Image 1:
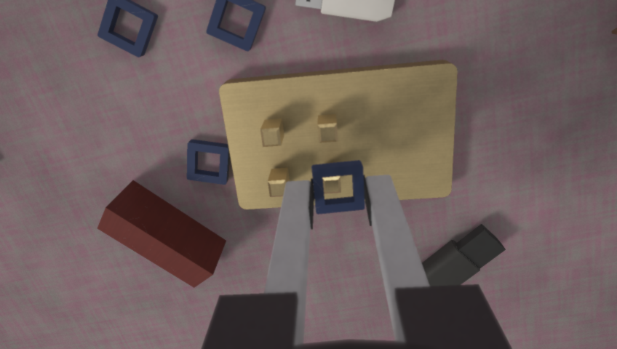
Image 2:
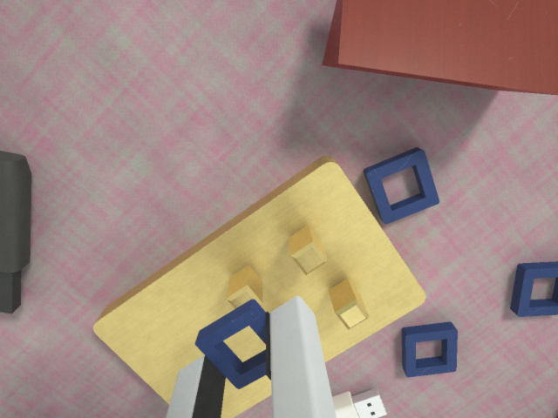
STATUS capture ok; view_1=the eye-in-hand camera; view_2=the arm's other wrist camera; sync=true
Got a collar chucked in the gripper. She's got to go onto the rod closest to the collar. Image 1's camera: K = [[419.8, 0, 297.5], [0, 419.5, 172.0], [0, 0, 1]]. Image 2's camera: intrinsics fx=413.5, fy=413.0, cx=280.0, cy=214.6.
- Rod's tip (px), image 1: (331, 186)
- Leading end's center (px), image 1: (337, 184)
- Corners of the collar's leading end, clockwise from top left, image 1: (311, 164), (361, 159), (362, 203), (315, 208)
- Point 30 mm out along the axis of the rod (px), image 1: (332, 217)
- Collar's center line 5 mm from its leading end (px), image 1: (338, 189)
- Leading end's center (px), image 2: (246, 338)
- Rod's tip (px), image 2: (244, 302)
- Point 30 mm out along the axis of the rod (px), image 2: (239, 362)
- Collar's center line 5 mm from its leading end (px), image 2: (244, 349)
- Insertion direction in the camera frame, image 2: [-0.04, -0.33, 0.94]
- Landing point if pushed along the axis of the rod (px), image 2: (247, 319)
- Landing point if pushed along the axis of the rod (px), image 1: (336, 174)
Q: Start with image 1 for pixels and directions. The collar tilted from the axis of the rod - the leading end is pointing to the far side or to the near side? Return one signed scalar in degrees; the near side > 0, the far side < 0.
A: 0.0
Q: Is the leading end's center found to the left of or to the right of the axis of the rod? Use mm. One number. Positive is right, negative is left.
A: 2.7
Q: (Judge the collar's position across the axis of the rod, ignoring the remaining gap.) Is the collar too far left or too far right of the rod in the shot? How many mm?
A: Right, 2.7 mm
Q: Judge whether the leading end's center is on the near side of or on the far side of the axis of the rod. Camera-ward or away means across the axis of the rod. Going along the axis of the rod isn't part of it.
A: Near side
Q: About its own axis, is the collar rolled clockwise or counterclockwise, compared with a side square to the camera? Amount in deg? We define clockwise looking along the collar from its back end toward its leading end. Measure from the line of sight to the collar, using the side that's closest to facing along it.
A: Clockwise, 9.6°
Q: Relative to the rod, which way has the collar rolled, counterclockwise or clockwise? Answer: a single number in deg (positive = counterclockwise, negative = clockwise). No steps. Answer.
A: 0.0
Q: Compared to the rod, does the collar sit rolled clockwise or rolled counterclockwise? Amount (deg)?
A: 0.0°
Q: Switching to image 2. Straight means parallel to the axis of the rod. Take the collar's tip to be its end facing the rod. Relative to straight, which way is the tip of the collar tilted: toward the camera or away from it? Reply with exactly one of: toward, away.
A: toward
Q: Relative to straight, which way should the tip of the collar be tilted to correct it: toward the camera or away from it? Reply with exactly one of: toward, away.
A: away
